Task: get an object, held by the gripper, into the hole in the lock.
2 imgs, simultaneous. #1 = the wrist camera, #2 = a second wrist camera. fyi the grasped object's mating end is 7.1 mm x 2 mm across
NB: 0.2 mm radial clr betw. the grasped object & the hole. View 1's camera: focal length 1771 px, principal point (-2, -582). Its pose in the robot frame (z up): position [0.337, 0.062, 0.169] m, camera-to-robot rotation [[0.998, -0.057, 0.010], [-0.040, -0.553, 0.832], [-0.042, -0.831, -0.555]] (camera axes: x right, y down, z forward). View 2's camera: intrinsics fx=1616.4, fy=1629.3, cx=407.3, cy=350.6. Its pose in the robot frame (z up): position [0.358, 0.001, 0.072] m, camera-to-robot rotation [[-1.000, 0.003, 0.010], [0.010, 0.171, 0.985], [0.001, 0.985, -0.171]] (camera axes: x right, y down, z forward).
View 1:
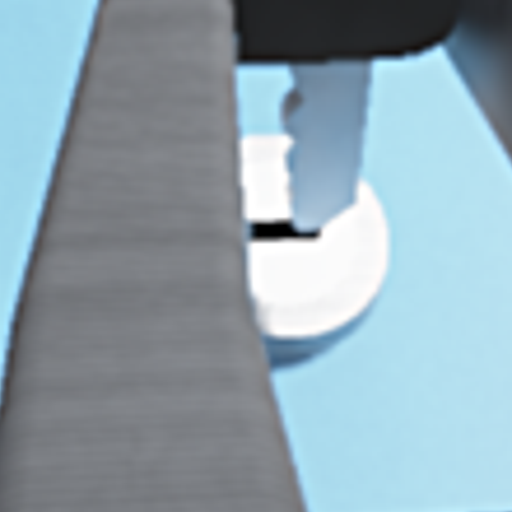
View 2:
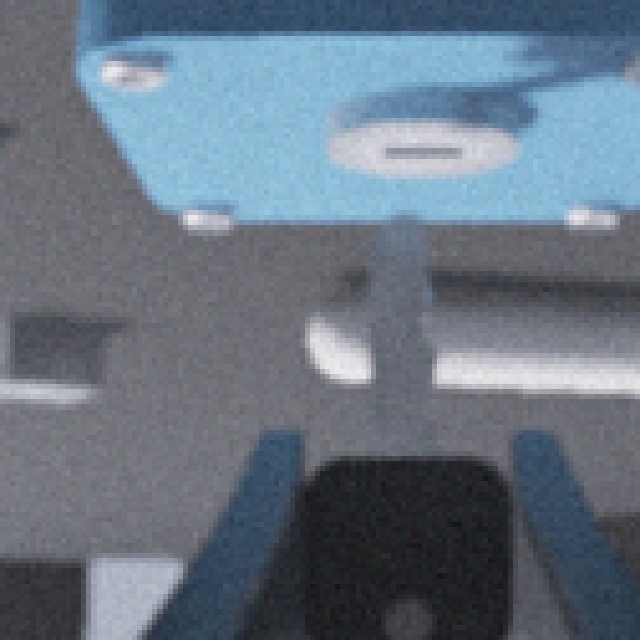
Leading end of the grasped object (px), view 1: (309, 217)
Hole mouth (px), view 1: (279, 230)
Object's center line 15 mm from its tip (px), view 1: (319, 104)
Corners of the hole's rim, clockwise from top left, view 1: (233, 220), (319, 215), (324, 240), (237, 246)
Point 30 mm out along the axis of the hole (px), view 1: (297, 2)
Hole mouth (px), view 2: (422, 151)
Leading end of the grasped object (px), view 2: (406, 216)
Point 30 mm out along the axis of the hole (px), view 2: (423, 469)
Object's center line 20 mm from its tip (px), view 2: (407, 434)
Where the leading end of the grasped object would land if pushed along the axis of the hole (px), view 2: (406, 140)
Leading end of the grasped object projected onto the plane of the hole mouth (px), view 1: (304, 267)

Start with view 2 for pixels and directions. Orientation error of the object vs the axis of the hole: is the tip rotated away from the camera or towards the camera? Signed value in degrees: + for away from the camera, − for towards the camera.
0

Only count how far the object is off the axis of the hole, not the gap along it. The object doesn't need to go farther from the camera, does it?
Yes, it does.

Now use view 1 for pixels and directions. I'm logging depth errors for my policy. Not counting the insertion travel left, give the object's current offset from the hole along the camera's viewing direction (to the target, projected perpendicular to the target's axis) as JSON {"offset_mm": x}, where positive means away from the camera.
{"offset_mm": -2.9}

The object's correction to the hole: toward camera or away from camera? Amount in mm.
Away from camera, 2.9 mm.

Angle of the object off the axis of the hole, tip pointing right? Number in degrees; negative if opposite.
0
